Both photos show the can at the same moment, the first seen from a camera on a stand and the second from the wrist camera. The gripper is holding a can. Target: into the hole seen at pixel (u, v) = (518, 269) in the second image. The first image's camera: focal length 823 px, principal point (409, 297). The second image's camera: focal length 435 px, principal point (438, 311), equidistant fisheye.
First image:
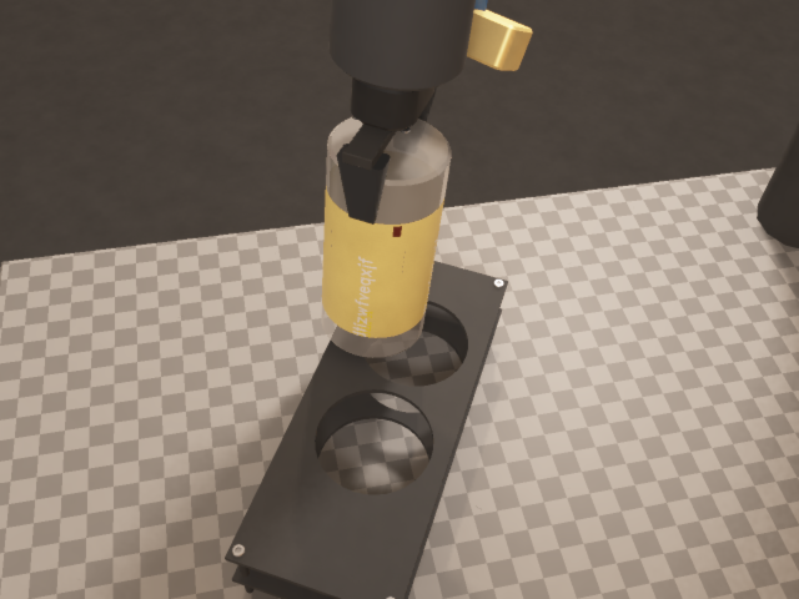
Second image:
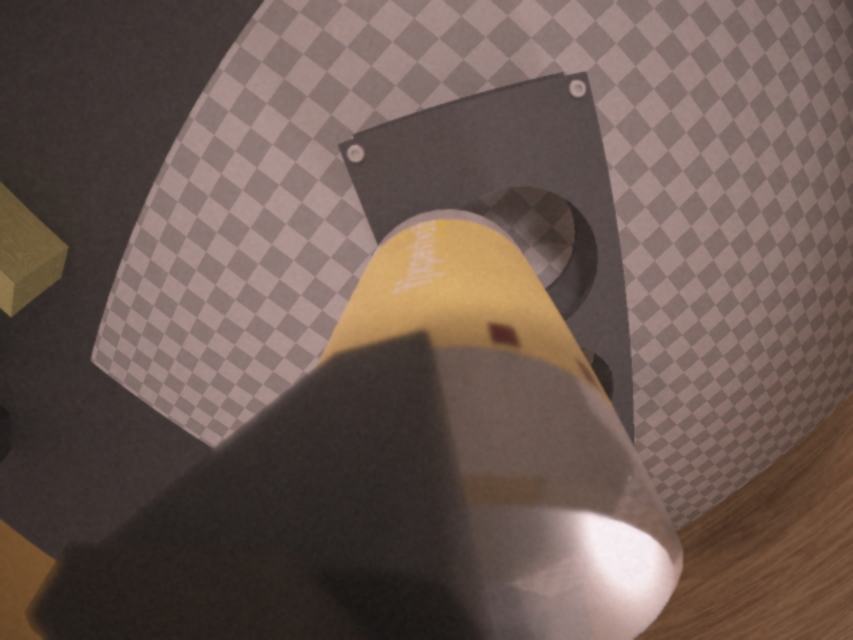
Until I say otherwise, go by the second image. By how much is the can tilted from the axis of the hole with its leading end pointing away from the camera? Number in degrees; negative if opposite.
6
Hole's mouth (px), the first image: (414, 340)
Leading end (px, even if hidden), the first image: (372, 320)
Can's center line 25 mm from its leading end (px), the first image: (375, 293)
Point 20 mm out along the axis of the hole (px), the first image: (416, 321)
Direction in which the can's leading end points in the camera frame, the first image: [-0.10, 0.70, 0.71]
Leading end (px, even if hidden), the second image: (447, 289)
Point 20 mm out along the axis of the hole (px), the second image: (527, 291)
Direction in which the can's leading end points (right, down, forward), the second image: [0.01, -0.40, 0.92]
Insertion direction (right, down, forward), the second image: [-0.01, -0.50, 0.87]
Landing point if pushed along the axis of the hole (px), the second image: (447, 284)
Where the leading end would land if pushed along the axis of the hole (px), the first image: (372, 325)
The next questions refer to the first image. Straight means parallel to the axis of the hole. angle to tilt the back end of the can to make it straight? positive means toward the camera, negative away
+6°
